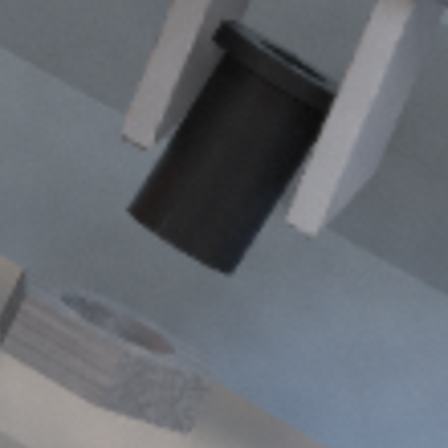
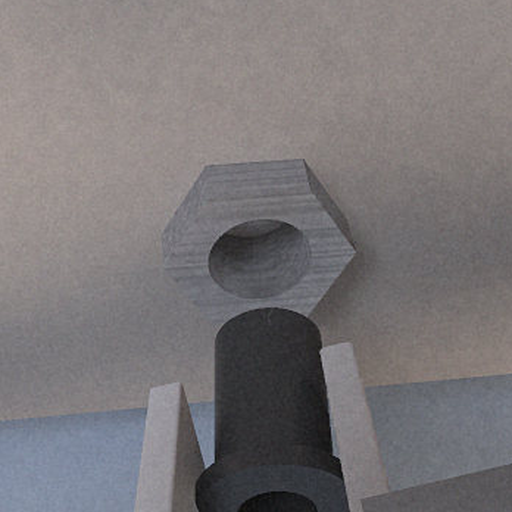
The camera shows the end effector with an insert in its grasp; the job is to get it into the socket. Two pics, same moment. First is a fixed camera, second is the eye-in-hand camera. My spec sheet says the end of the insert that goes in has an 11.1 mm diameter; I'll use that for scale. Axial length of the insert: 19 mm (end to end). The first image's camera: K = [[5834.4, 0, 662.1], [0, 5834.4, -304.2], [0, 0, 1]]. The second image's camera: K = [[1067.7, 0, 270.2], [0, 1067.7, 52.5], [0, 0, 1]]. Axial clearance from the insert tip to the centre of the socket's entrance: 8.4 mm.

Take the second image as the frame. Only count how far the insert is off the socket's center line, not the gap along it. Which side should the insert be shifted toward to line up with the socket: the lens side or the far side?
the lens side

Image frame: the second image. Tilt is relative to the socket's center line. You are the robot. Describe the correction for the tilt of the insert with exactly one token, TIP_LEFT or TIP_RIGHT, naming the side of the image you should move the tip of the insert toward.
TIP_LEFT

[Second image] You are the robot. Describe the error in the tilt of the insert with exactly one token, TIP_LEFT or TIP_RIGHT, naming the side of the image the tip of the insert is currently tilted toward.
TIP_RIGHT

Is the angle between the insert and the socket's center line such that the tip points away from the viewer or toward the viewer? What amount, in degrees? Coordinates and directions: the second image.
4° toward
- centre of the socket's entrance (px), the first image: (118, 324)
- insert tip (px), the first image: (179, 241)
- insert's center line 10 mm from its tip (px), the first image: (239, 146)
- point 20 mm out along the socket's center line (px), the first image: (218, 123)
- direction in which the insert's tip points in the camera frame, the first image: [-0.53, 0.85, 0.00]
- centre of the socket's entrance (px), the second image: (260, 260)
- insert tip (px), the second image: (268, 344)
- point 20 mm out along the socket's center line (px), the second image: (284, 406)
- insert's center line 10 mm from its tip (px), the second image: (272, 427)
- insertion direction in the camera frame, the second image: [-0.12, -0.51, 0.85]
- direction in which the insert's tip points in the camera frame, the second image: [-0.04, -0.58, 0.82]
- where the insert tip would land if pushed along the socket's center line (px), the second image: (259, 287)
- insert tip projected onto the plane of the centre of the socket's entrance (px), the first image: (137, 325)

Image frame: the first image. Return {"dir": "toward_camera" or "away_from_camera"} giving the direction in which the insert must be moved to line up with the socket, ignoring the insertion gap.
{"dir": "toward_camera"}
